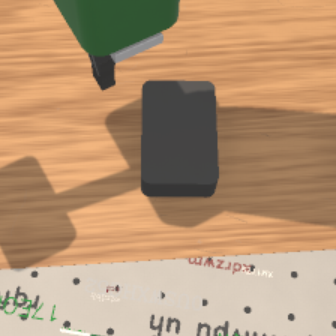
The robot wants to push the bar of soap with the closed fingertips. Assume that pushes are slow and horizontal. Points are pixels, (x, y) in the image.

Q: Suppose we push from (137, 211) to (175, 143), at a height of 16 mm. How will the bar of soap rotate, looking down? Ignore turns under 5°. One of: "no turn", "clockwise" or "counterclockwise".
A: no turn
